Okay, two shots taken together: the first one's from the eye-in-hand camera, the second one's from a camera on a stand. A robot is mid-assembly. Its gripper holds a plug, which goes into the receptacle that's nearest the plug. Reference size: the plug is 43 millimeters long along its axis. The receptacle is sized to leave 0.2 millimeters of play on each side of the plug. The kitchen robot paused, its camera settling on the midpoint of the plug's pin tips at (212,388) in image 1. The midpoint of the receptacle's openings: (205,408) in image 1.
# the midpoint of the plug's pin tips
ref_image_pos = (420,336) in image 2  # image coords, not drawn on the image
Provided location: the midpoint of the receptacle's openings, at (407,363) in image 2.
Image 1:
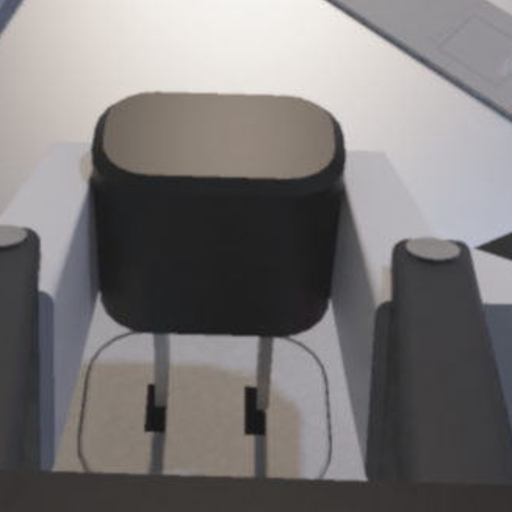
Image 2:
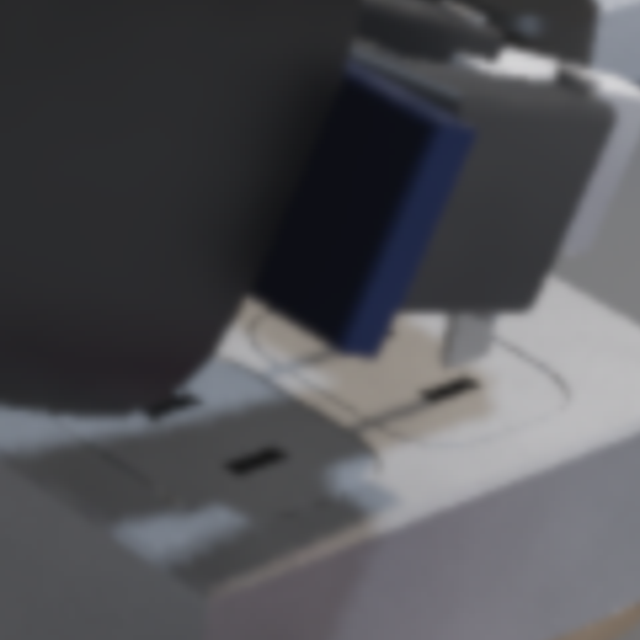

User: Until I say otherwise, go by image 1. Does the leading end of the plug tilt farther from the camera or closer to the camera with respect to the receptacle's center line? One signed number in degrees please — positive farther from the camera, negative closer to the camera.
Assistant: 2
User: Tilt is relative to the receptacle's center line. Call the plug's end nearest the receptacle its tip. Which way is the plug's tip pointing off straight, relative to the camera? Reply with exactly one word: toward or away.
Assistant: away
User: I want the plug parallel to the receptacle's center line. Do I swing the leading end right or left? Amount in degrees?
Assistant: 0 deg
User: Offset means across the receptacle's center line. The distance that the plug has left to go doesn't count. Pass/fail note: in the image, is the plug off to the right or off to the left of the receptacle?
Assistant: Off to the right
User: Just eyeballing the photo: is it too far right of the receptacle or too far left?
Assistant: It's too far right.
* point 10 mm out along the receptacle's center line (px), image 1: (207,357)
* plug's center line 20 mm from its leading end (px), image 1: (215,282)
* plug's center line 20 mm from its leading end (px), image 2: (447,167)
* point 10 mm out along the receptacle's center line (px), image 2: (422,279)
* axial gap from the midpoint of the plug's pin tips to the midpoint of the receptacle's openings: 4 mm
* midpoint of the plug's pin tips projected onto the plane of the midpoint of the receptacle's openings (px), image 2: (415,365)
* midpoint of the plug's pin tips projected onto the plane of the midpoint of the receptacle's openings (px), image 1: (211,406)
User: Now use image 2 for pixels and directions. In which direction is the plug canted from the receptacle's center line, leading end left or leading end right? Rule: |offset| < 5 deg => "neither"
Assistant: neither
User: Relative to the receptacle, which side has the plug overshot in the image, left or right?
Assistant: Right
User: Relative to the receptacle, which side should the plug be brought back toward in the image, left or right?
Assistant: Left
